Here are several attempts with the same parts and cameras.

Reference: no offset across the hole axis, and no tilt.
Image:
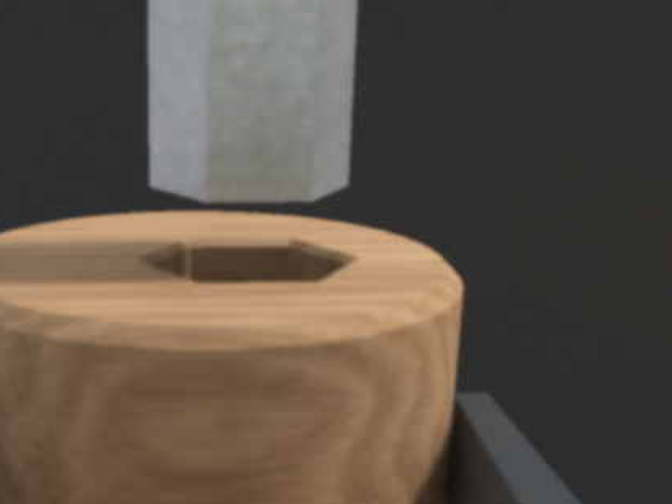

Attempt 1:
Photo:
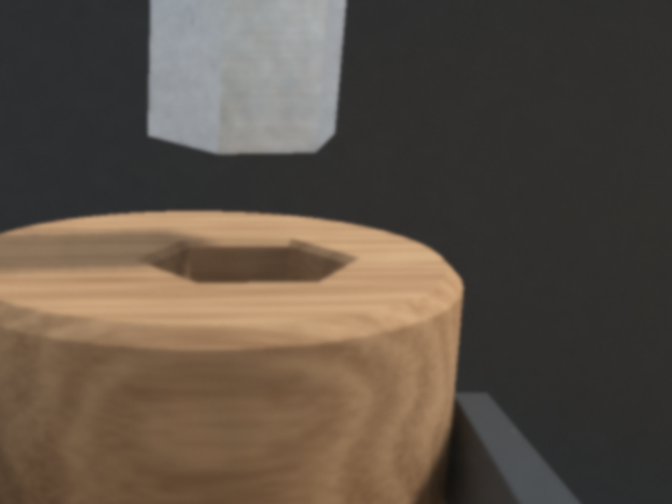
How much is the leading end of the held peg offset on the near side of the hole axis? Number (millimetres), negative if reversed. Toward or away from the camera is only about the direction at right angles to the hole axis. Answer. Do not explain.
-5

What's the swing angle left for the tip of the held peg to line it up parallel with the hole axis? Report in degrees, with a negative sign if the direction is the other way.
-2

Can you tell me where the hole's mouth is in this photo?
(247, 259)

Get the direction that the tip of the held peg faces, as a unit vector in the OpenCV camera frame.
[-0.04, 0.89, 0.45]

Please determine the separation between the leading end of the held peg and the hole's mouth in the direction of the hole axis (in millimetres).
11 mm

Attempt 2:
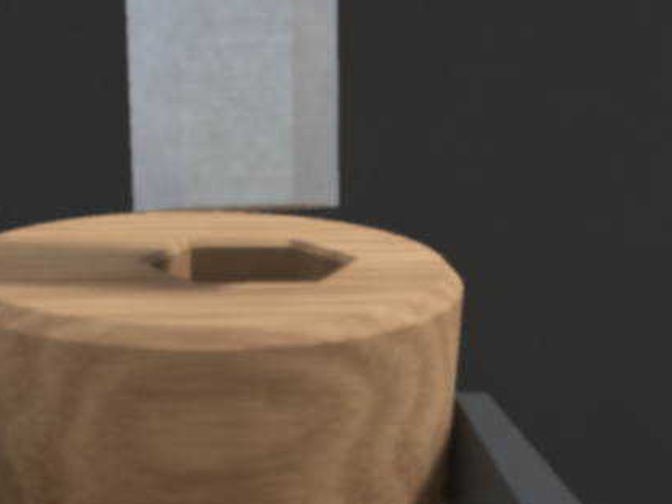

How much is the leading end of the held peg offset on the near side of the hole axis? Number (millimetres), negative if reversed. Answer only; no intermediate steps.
+4

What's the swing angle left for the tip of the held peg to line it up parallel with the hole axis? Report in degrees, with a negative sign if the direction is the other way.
+2

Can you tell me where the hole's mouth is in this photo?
(247, 259)

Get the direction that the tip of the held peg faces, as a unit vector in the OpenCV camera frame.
[0.03, 0.98, 0.18]

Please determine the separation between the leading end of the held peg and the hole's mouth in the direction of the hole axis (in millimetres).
6 mm

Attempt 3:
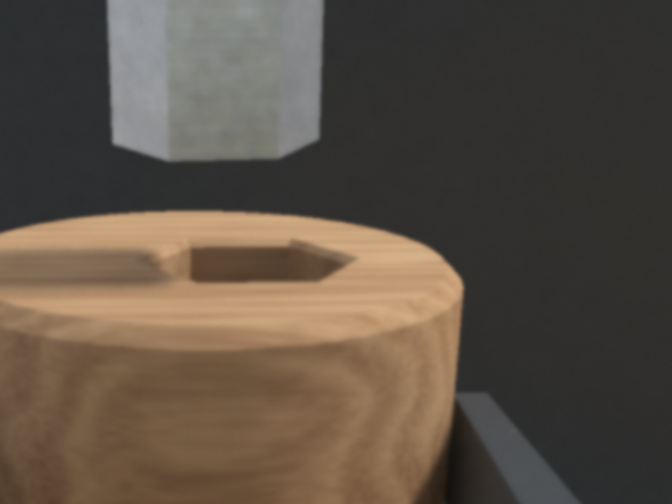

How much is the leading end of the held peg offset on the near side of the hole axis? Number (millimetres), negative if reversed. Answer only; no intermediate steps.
+3

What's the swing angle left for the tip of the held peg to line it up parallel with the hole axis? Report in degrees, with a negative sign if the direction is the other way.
+1

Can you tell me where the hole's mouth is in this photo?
(247, 259)

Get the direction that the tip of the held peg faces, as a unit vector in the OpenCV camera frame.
[0.01, 0.90, 0.44]

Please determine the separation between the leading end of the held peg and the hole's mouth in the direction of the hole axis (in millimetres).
12 mm

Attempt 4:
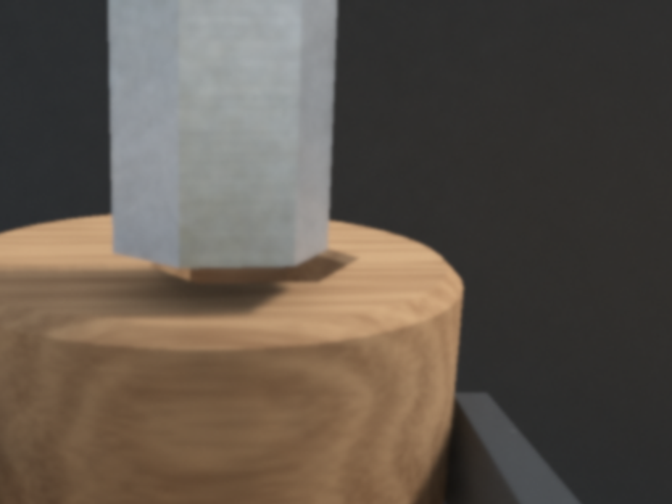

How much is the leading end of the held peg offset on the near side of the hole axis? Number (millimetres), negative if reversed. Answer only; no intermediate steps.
+13

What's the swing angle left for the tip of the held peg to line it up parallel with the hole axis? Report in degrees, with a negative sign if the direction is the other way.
0

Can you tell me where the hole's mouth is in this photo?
(247, 259)

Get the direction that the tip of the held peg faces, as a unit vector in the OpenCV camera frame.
[0.00, 0.94, 0.33]

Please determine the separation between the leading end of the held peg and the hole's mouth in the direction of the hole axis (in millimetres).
4 mm

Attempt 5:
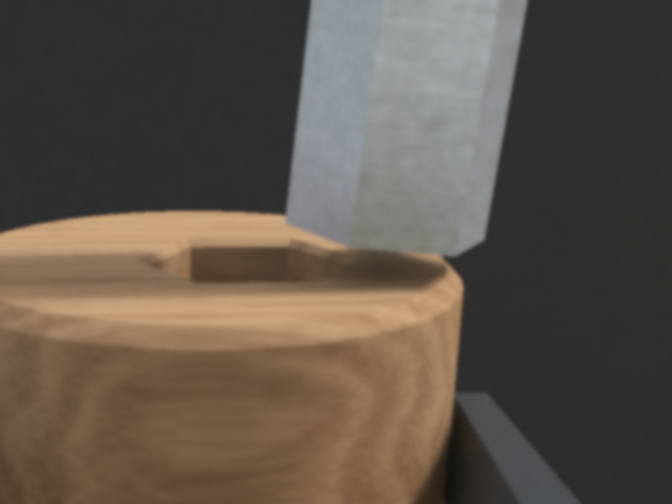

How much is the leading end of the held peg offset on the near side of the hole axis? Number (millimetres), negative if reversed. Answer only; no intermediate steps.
+2

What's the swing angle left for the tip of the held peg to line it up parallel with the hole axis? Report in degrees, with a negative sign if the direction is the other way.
-5

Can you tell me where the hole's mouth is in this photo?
(247, 259)

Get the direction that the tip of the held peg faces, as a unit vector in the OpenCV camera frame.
[-0.09, 0.92, 0.39]

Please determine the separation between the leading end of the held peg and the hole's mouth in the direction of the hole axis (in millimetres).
4 mm

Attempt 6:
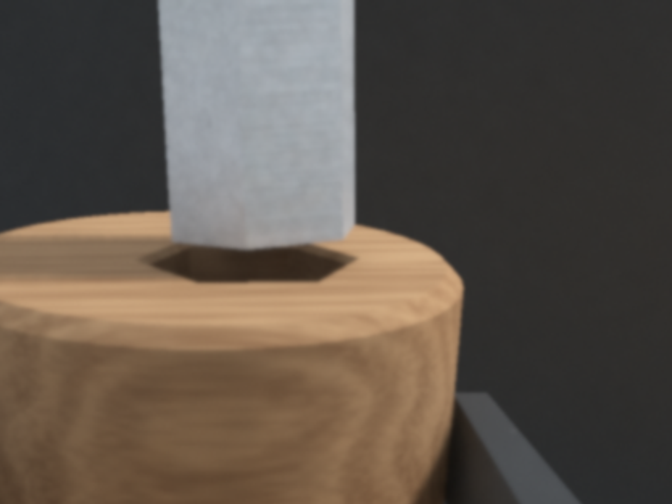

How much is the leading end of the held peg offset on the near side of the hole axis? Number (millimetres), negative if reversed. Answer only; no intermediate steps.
-1

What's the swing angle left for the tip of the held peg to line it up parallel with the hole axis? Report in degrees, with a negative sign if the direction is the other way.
+3

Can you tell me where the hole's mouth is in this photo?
(247, 259)

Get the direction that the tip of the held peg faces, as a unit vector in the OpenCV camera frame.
[0.05, 0.94, 0.33]

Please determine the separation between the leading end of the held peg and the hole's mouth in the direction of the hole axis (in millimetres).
2 mm

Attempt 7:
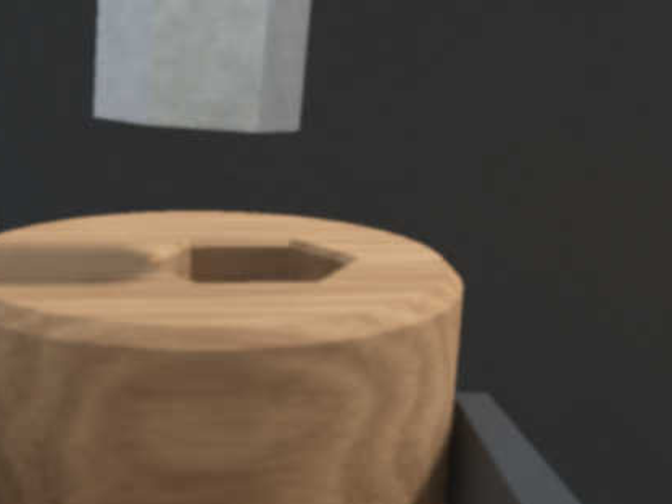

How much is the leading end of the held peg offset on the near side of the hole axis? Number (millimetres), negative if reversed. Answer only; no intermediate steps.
+2

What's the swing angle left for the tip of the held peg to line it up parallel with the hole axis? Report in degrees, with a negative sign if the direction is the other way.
-4

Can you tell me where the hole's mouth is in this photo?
(247, 259)

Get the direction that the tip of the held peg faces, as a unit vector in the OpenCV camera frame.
[-0.07, 0.95, 0.32]

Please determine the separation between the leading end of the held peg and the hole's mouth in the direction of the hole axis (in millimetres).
13 mm
